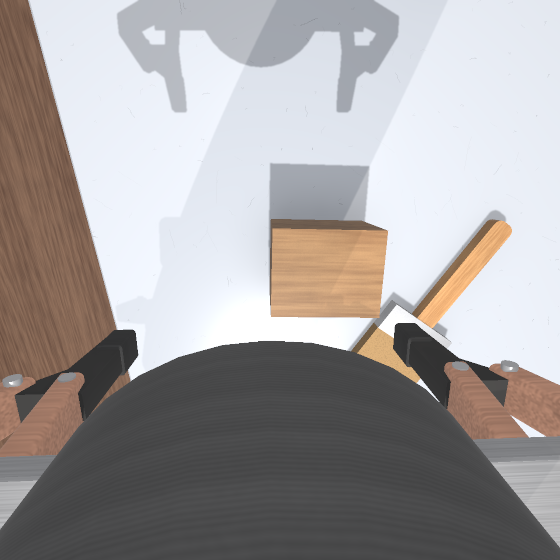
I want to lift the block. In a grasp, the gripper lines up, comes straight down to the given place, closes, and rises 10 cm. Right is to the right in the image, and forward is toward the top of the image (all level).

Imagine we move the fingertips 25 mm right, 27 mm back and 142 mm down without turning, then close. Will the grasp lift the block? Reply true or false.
false

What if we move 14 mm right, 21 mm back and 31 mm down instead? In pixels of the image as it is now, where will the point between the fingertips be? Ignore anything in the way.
[295, 351]

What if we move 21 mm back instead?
[267, 385]
